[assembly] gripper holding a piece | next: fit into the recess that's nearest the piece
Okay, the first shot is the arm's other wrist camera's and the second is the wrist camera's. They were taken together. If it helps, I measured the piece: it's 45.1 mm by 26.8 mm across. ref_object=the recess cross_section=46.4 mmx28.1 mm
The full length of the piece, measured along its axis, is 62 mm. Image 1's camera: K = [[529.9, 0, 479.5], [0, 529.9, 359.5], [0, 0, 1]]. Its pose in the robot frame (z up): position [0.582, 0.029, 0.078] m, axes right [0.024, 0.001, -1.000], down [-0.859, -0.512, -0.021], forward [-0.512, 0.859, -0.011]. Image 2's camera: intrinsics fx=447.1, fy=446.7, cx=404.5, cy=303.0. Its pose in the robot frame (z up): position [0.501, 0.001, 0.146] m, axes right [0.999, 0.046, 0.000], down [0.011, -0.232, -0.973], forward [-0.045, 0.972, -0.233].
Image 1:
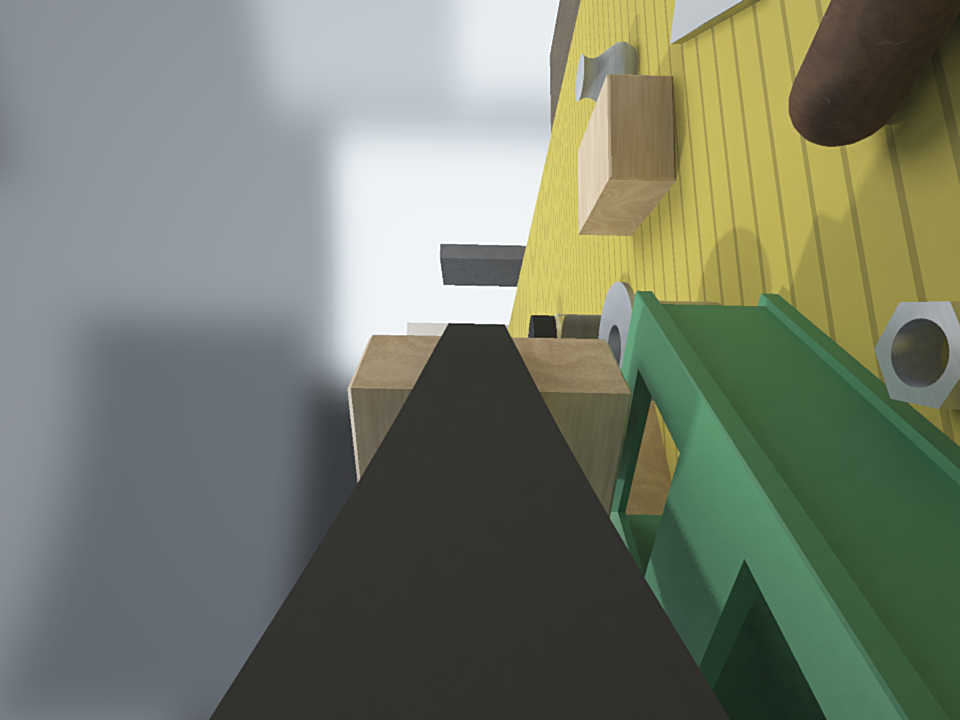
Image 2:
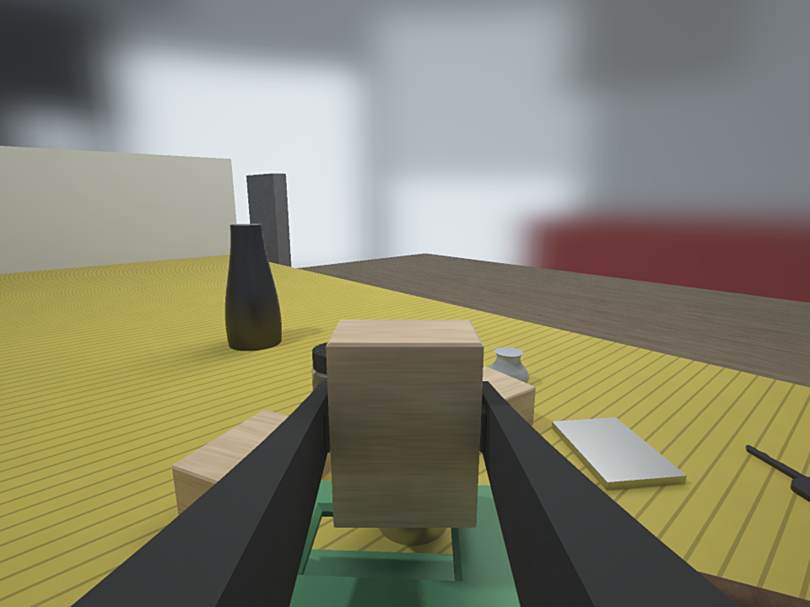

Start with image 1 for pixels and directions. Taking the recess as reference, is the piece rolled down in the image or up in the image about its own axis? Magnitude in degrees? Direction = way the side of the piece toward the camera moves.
Up, 3°
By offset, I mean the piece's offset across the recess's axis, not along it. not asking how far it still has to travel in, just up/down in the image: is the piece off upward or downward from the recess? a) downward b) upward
b
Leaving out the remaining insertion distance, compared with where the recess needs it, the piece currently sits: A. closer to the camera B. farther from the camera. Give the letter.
B
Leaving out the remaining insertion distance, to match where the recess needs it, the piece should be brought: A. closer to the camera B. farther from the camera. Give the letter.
A
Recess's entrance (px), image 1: (636, 488)
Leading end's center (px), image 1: (607, 440)
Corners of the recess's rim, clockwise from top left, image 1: (638, 379), (674, 454), (634, 597), (610, 511)
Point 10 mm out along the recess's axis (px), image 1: (596, 487)
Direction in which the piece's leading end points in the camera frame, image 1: [1.00, 0.02, 0.01]
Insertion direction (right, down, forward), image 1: [1.00, 0.02, 0.01]
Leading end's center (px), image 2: (404, 501)
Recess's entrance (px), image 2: (381, 537)
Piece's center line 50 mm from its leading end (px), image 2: (404, 365)
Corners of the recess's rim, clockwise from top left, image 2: (321, 506), (450, 510), (455, 575), (300, 569)
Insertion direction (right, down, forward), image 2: [0.00, 0.97, 0.23]
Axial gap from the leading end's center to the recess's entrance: 6.5 mm
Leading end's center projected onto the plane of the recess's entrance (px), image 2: (404, 517)
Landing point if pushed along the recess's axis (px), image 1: (632, 441)
